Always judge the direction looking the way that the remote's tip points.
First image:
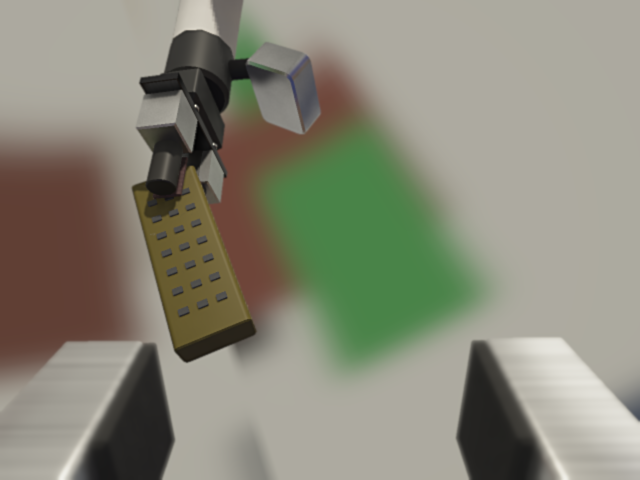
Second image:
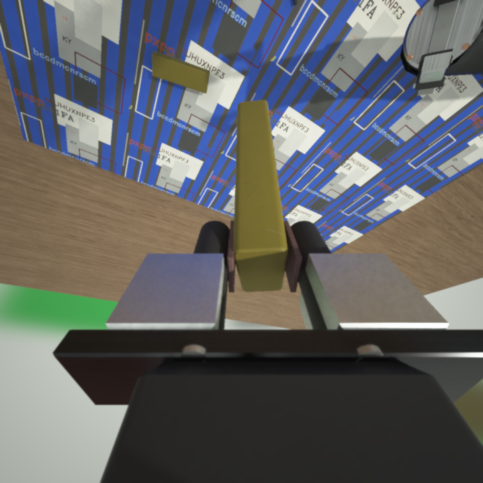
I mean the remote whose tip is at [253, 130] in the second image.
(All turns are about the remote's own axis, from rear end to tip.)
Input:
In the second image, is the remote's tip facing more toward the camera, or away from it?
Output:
Away

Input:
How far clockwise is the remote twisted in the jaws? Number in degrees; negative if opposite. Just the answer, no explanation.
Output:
-5.7

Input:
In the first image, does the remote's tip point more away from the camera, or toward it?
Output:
Toward
